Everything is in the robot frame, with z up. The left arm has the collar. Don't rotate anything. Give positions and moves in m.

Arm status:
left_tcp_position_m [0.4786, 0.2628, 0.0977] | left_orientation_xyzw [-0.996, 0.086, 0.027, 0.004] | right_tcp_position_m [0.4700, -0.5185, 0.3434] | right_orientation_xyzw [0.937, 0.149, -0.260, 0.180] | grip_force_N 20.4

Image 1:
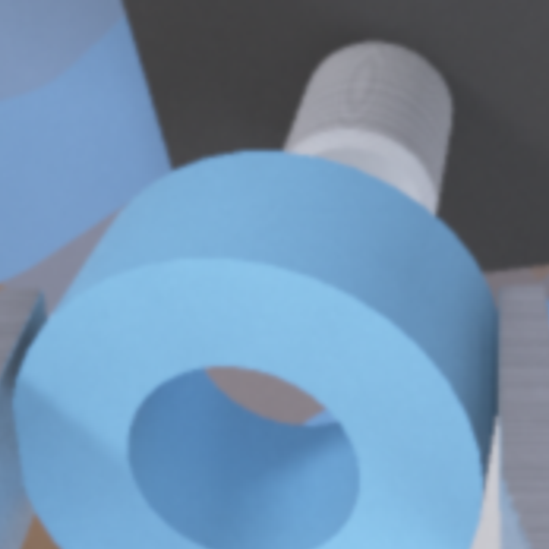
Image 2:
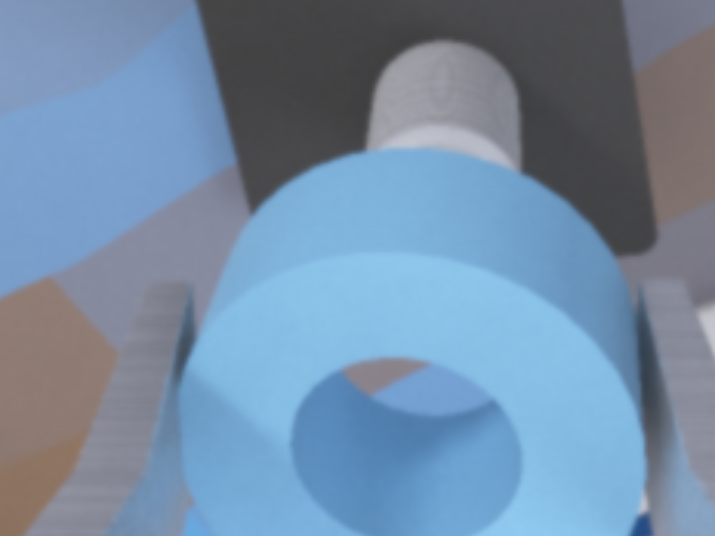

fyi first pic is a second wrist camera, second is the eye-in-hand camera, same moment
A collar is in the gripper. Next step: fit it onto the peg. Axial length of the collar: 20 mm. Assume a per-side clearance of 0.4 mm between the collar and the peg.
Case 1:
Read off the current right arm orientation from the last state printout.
[0.937, 0.149, -0.260, 0.180]

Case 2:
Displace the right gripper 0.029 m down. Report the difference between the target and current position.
[0.0000, 0.0000, -0.0290]
